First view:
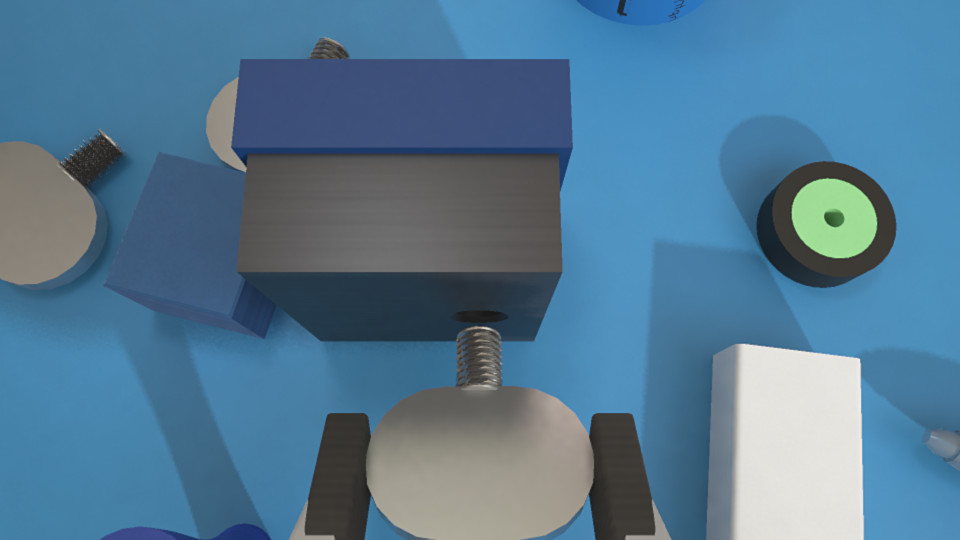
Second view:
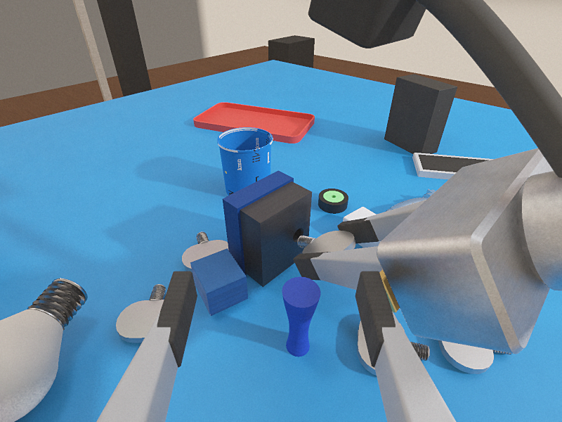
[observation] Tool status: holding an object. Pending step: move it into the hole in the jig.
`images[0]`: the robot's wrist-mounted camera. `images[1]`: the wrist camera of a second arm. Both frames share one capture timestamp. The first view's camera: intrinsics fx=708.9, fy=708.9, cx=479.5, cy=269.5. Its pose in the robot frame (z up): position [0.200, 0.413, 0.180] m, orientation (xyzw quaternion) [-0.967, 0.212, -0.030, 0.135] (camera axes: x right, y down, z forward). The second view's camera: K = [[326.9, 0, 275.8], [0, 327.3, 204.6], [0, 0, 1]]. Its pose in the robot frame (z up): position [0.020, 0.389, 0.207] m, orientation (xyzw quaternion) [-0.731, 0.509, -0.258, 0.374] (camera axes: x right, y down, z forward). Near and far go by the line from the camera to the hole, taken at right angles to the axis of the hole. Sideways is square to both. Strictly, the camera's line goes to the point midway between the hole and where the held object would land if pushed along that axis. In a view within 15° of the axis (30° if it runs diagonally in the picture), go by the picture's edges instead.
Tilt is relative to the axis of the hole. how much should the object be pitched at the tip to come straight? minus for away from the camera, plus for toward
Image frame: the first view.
+21°

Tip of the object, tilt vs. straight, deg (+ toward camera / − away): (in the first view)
-21°

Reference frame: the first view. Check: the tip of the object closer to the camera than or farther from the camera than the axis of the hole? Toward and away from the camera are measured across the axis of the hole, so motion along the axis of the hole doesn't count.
Farther

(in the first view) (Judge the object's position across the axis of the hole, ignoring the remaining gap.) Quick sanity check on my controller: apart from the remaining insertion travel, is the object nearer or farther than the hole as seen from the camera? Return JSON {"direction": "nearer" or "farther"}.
{"direction": "farther"}
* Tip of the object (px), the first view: (478, 336)
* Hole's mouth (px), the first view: (478, 316)
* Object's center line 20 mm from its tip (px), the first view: (479, 421)
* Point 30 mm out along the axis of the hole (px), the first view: (478, 462)
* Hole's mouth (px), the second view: (298, 235)
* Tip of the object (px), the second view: (301, 241)
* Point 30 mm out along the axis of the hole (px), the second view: (327, 253)
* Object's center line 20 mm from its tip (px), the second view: (320, 245)
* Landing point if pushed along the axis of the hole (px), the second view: (298, 239)
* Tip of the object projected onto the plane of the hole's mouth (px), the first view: (478, 321)

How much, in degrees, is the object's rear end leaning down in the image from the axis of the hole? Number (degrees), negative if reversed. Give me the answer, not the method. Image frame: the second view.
-14
